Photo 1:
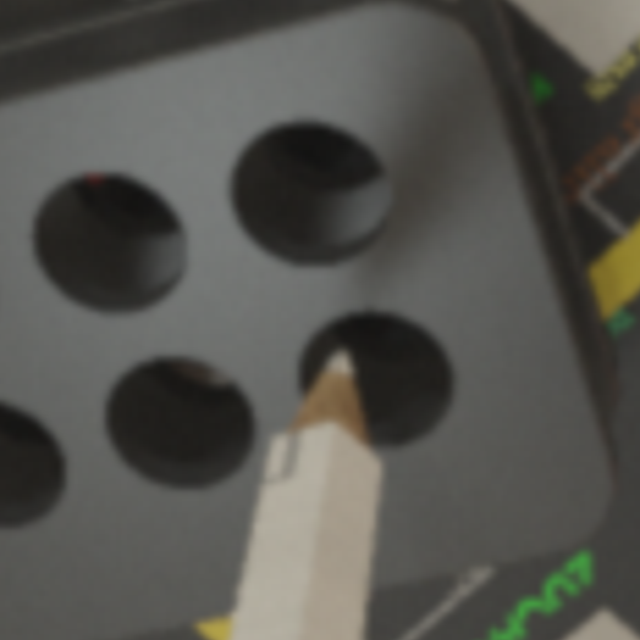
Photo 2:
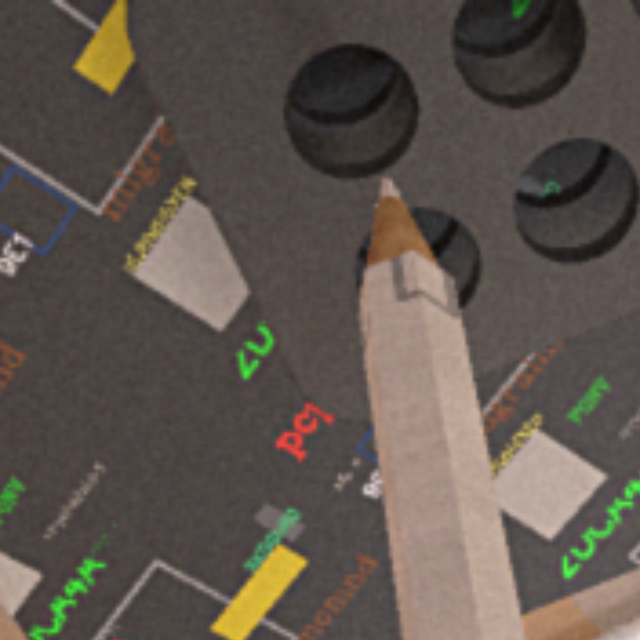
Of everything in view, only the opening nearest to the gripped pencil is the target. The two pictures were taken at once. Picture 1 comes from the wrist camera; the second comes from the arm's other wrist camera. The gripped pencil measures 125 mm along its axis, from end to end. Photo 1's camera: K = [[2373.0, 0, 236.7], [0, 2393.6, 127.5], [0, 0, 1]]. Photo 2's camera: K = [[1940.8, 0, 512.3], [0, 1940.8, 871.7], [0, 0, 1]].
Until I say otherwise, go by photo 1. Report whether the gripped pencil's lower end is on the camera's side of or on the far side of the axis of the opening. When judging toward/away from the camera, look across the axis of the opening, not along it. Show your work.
Photo 1: leading end at (340,358), opening at (375,380)
Photo 2: leading end at (386,182), opening at (352,113)
Let g be the gap along the axis, d the offset away from photo 1's camera, and s the offset to the right in photo 1
s ≈ -3.4 mm
In photo 1 it looks -1.2 mm out along the axis: 0.51 g + 0.86 d + 0.01 s = -1.2
In photo 2 it looks 7.3 mm out along the axis: 0.36 g - 0.86 d - 0.35 s = 7.3
Solving: g = 5.7 mm, d = -4.7 mm
Answer: camera's side
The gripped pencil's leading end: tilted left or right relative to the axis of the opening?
left
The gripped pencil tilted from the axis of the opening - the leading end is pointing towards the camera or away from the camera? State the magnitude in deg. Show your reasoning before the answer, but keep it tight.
If it were straight, the gripped pencil would be seen about 31° from end-on
It's seen about 25° from end-on
Its tail end leans 31 - 25 = 6° towards the camera, so its leading end points away from the camera
Answer: 6 degrees away
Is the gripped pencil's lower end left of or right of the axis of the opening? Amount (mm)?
3.4 mm left
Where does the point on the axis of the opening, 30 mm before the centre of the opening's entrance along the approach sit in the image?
(335,580)
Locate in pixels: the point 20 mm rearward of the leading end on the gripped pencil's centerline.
(322,467)
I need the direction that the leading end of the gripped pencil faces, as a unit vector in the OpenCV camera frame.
[0.11, -0.32, 0.94]
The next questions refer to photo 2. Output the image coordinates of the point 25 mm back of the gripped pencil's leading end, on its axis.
(408,314)
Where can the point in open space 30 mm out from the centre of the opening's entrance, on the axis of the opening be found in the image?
(388,236)
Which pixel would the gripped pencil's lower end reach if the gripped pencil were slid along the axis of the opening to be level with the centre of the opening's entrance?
(379,160)
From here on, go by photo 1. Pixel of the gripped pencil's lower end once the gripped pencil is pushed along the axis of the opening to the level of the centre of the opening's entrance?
(348,326)
